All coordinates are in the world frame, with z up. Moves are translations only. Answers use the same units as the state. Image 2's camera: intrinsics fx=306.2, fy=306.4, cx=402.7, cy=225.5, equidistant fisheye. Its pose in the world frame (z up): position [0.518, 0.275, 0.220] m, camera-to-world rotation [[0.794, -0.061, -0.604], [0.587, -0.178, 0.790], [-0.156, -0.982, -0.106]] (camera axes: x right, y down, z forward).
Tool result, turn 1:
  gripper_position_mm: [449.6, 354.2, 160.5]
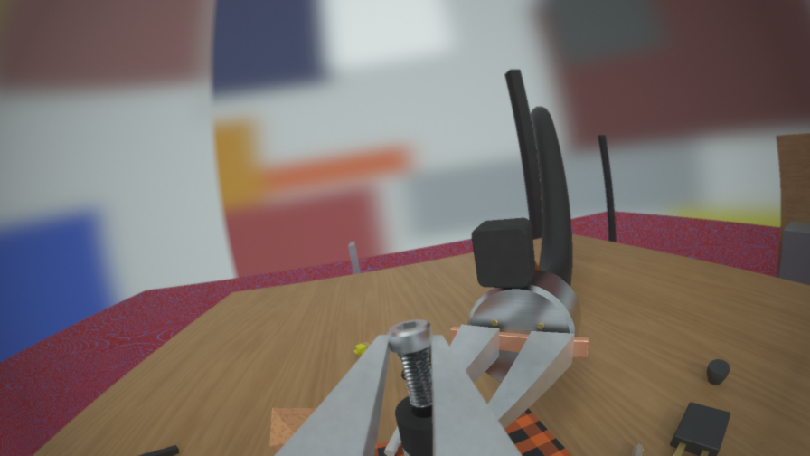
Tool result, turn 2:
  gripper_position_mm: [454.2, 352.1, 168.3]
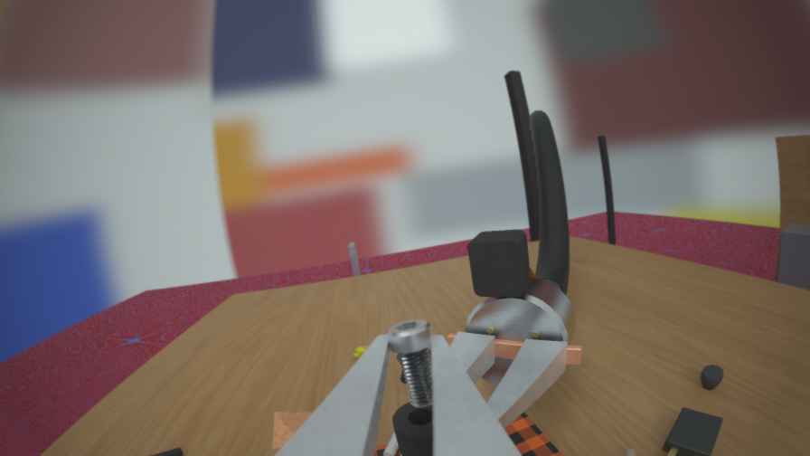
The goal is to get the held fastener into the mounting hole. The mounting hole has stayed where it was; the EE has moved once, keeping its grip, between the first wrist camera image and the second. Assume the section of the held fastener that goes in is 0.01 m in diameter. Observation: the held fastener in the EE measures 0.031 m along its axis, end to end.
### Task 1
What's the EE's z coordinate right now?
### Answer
168.3 mm
